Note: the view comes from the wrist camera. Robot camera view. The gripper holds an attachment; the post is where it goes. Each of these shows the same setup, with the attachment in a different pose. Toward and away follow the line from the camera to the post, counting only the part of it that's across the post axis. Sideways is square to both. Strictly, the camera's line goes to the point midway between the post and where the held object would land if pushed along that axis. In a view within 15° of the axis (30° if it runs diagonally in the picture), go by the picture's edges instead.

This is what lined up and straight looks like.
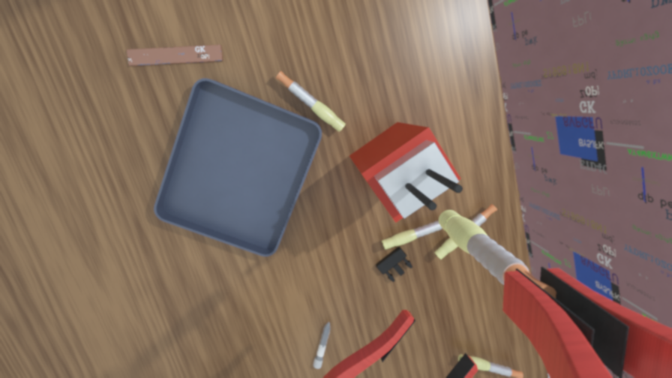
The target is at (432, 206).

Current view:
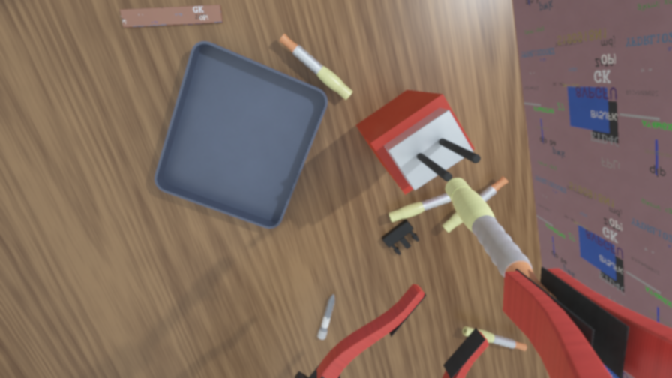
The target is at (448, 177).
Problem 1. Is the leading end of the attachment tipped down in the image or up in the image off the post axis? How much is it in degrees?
up, 10 deg
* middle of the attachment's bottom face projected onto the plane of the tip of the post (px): (443, 177)
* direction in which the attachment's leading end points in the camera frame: [-0.04, -0.44, 0.90]

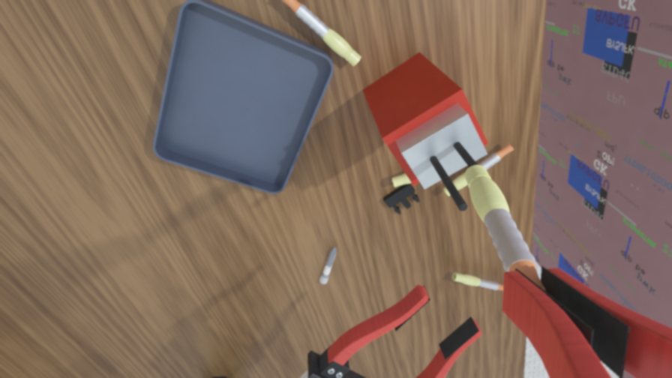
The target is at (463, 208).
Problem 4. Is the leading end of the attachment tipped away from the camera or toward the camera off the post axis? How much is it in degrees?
away, 5 deg
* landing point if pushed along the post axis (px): (468, 165)
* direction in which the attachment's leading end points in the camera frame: [0.08, -0.53, 0.85]

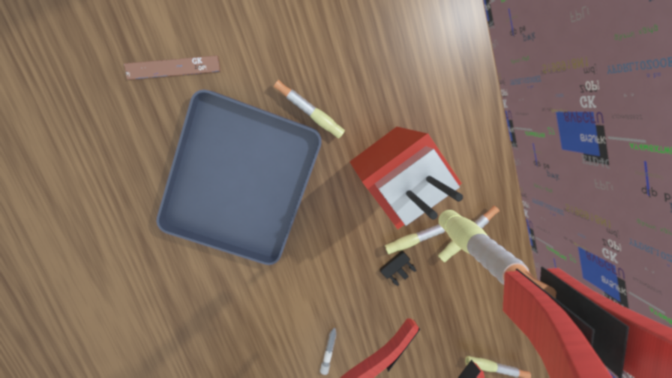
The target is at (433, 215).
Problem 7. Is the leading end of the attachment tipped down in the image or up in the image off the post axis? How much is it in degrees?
0 deg
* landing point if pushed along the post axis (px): (433, 207)
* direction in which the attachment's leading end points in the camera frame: [-0.06, -0.21, 0.98]
